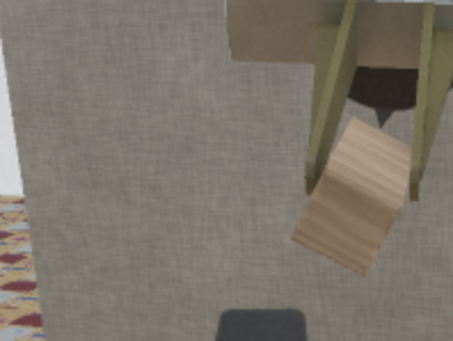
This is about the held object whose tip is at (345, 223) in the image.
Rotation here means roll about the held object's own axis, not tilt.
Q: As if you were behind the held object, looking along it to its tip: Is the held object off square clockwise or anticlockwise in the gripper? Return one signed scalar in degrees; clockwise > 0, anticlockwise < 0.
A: -25

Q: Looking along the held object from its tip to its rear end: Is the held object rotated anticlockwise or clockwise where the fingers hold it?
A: Clockwise
